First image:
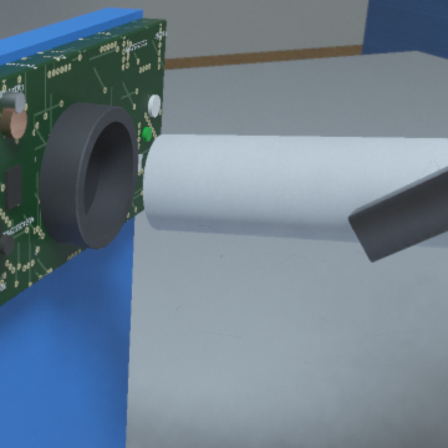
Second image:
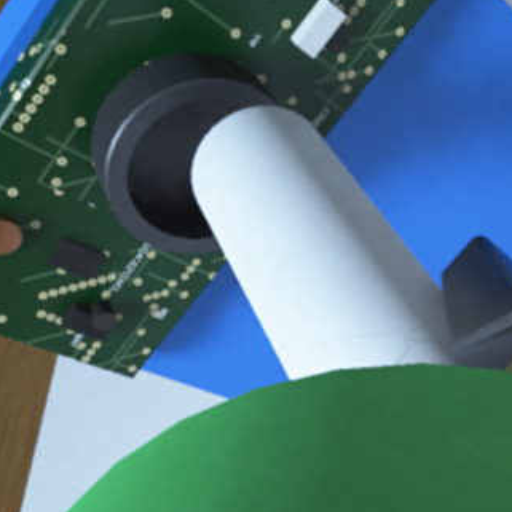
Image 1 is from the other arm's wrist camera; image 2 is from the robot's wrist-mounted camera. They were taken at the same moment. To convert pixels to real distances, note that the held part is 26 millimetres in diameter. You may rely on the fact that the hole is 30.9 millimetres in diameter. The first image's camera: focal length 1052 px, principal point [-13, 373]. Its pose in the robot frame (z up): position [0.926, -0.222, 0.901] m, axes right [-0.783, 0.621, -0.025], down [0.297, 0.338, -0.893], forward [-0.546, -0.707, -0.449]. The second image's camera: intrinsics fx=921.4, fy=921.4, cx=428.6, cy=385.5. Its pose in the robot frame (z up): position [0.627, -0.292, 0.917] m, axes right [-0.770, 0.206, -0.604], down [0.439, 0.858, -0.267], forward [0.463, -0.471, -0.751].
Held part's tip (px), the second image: [261, 172]
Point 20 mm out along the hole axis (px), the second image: [240, 229]
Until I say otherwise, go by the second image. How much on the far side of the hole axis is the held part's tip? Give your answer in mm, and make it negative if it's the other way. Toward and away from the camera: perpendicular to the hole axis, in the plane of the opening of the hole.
-2.0
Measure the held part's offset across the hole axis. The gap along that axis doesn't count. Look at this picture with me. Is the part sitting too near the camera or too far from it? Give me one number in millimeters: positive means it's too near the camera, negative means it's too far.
+2.0 mm
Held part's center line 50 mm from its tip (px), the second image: [358, 322]
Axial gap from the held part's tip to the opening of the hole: 11.5 mm
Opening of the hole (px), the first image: [109, 179]
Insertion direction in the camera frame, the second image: [-0.46, -0.66, 0.60]
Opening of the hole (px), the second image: [206, 173]
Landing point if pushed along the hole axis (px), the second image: [240, 141]
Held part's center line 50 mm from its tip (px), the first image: [347, 189]
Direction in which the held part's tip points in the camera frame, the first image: [-0.86, -0.13, 0.50]
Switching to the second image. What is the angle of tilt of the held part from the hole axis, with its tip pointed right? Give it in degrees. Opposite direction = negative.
1
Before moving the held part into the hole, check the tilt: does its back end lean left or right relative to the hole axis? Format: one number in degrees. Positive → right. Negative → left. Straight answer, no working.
-1
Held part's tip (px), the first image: [161, 182]
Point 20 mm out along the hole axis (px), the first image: [178, 188]
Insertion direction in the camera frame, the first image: [-0.85, -0.22, 0.48]
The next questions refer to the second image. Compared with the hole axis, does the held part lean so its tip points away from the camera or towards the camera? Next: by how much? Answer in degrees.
Away, 5 degrees
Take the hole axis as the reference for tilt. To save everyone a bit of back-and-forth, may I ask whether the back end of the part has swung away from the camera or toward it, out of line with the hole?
Toward
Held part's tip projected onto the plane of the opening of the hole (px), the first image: [123, 177]
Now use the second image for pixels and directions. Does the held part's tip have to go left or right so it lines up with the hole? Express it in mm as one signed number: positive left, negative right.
8.9
